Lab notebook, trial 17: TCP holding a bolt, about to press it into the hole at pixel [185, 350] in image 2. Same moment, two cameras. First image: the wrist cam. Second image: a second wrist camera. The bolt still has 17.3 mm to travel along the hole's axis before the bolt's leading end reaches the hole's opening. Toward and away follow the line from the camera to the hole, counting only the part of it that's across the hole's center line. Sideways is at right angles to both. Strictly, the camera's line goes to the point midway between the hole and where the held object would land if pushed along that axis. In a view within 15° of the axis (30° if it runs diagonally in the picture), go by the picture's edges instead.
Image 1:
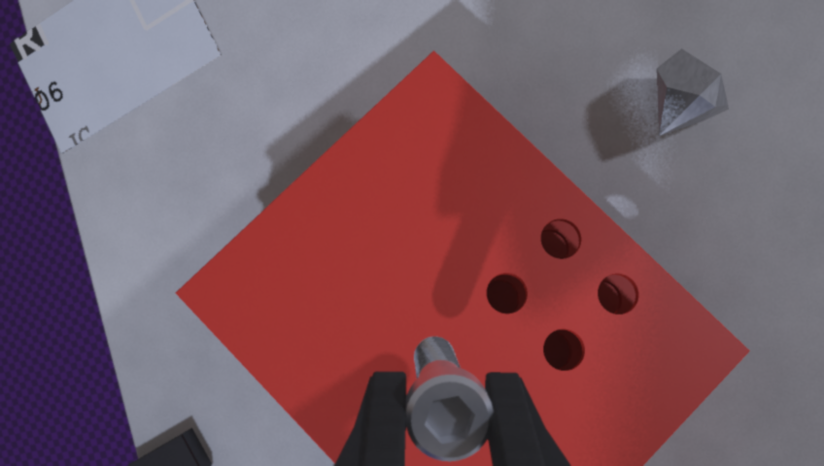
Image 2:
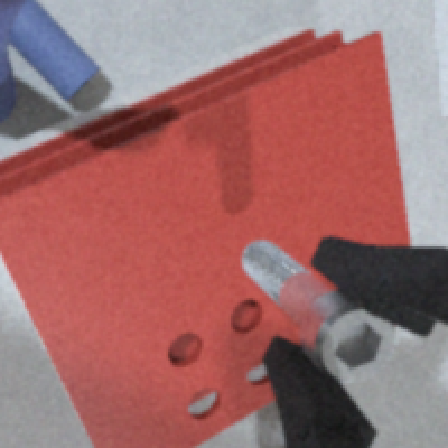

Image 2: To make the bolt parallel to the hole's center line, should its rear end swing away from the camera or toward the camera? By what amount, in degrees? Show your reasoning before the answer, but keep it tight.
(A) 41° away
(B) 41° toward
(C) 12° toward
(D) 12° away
Tip at (259, 258)
50 mm back along its center line: (335, 325)
If it were straight, that would be at (376, 333)
The difference has a component of 31.6 px toward the camera
At about 3.06 px/mm, that's 31.6 / 3.06 = 10.3 mm
Its rear end leans asin(10.3 / 50) = 12° that way, so its tip points away from the camera
=> D
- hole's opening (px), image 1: (564, 349)
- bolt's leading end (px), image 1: (434, 355)
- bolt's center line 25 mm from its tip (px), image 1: (439, 377)
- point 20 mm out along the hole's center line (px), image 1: (577, 348)
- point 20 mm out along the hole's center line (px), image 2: (213, 381)
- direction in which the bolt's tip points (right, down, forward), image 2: [-0.18, -0.25, 0.95]
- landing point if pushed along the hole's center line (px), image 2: (231, 239)
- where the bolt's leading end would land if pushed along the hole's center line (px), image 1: (432, 356)
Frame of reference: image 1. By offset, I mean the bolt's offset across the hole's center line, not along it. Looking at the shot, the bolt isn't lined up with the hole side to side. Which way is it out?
Left
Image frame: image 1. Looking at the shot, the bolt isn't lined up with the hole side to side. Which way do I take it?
Right
